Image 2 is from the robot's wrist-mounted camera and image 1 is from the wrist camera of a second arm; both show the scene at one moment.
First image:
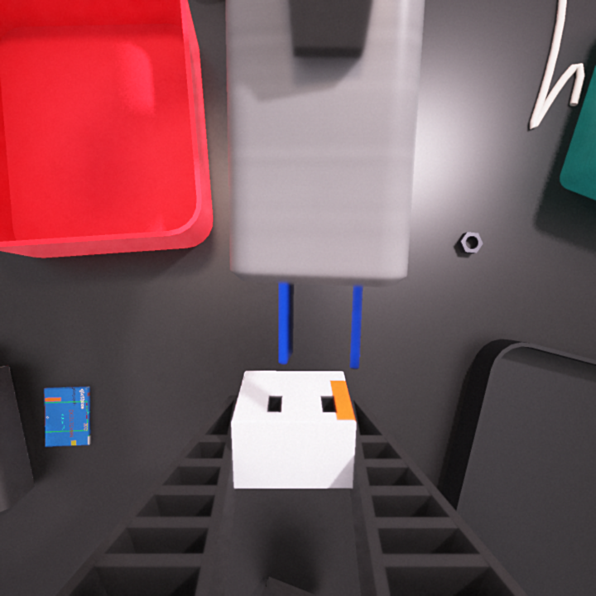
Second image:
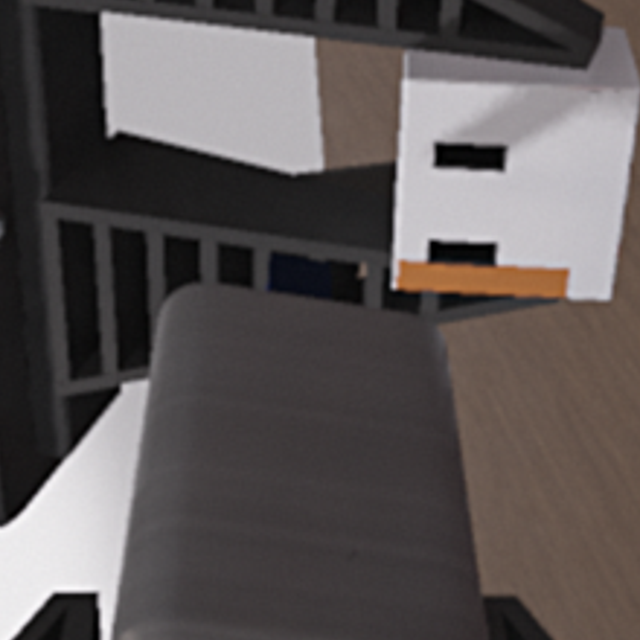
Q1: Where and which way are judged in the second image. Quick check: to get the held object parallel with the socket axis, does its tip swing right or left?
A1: Right
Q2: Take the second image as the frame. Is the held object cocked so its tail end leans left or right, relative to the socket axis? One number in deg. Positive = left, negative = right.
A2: -4
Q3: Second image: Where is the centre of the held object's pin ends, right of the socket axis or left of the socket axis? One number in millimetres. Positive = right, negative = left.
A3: -18.9
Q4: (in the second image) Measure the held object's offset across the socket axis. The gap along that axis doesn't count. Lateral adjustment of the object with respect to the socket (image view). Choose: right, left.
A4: Right
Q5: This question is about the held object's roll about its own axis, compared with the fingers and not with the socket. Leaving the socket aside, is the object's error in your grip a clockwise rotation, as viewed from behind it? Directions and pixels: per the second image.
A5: Yes
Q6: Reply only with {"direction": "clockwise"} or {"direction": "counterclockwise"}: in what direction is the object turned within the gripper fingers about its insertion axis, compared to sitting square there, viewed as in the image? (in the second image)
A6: {"direction": "clockwise"}
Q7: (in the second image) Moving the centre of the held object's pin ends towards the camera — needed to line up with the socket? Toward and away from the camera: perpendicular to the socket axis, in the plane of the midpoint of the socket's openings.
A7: Yes
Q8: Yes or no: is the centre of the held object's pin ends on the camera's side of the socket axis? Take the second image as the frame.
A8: No
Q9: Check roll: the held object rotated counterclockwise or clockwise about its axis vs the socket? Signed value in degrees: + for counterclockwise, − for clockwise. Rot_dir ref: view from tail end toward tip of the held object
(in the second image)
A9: -9
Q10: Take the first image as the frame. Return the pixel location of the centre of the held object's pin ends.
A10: (320, 361)
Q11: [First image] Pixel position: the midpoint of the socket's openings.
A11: (301, 403)
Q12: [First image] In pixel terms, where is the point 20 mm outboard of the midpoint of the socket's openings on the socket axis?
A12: (302, 324)
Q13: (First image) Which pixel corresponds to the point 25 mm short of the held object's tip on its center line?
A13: (323, 223)
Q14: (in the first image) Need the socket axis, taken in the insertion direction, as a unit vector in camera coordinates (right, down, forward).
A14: [-0.01, 0.96, 0.27]
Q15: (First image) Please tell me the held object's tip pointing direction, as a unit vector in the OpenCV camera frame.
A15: [-0.01, 0.98, 0.20]
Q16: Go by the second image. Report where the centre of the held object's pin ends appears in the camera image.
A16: (288, 311)
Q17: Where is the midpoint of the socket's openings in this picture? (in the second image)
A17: (466, 206)
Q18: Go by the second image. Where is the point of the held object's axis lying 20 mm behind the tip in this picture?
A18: (286, 430)
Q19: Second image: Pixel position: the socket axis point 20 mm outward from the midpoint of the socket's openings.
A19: (470, 301)
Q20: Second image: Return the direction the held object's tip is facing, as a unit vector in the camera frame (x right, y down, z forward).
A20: [-0.01, -0.51, 0.86]
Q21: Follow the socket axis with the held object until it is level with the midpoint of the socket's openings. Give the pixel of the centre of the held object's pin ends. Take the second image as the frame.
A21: (301, 219)
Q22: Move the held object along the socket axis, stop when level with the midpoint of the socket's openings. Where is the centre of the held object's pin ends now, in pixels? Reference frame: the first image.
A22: (317, 452)
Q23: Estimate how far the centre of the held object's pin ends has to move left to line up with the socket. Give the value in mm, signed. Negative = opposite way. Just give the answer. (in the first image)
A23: 3.7
